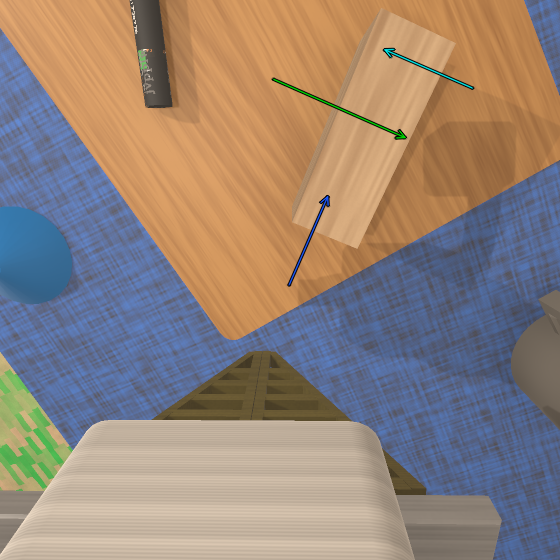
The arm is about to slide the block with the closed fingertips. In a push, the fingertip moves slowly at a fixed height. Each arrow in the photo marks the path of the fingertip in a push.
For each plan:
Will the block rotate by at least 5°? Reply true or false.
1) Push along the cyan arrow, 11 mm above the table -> true
